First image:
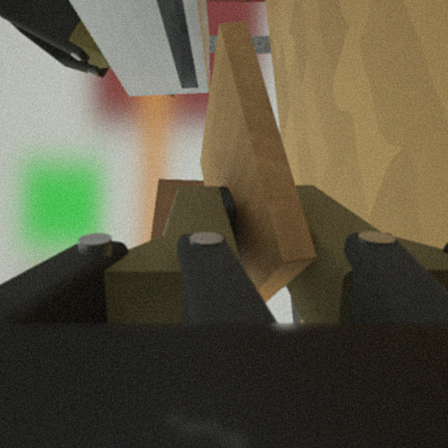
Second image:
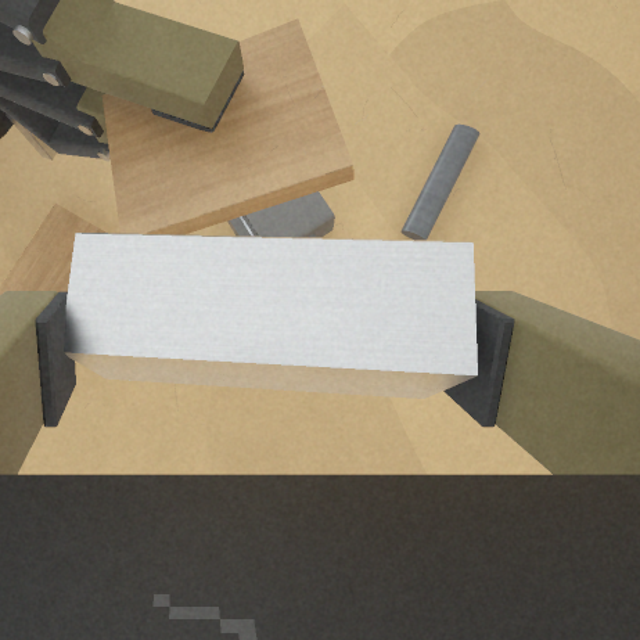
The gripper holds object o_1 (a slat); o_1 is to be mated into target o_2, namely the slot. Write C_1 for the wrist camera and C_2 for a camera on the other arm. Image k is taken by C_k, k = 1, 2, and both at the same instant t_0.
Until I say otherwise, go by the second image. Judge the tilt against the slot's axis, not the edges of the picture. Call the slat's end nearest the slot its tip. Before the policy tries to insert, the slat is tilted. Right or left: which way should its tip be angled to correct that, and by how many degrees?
Left, 15 degrees

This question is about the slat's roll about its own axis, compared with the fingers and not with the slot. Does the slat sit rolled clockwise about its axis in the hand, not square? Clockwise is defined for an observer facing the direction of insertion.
Yes

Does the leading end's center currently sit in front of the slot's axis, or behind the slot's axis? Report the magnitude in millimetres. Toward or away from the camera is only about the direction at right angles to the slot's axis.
10.4 mm behind

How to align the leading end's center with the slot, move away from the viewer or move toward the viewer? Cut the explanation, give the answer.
Toward

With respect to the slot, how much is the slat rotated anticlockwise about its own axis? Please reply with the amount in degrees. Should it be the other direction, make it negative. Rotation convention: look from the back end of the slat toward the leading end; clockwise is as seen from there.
-10

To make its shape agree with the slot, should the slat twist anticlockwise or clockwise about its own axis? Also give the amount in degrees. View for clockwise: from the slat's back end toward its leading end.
10° anticlockwise

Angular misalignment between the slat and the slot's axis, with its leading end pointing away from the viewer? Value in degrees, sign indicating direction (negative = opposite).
-12

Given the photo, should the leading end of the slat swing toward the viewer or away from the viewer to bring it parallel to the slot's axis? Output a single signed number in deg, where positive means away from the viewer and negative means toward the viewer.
+12

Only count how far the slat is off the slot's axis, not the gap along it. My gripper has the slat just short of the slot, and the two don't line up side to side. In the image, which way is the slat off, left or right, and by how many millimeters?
Left, 7.0 mm
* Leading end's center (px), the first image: (217, 107)
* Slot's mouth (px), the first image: (181, 49)
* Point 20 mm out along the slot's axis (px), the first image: (181, 119)
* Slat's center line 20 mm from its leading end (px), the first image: (234, 176)
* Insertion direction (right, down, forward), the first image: [-0.01, -1.00, 0.09]
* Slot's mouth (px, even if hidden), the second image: (263, 279)
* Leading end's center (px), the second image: (234, 211)
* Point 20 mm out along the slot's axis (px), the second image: (267, 189)
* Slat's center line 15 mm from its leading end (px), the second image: (222, 162)
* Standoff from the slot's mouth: 19.6 mm
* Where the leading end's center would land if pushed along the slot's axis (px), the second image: (229, 292)
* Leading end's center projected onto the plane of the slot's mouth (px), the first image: (216, 33)
